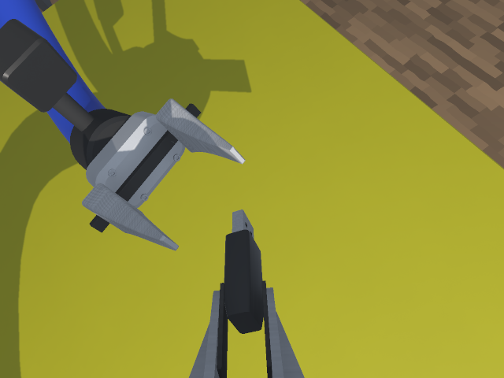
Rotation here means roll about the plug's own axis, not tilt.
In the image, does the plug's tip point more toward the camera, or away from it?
away
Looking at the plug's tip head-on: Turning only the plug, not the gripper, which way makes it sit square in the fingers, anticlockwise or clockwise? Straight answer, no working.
anticlockwise
